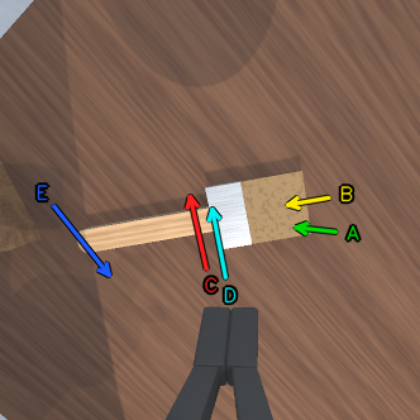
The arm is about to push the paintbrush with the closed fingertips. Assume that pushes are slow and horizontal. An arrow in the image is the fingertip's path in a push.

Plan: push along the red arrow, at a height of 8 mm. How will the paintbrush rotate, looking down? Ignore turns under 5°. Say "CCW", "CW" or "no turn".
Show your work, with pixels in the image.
The push goes from [206, 268] to [190, 196].
In the image, it goes mostly up.
The center of mass is at [214, 217].
The push's line passes left of the center of mass.
Pushing up, left of the center of mass, turns it clockwise.
Answer: CW
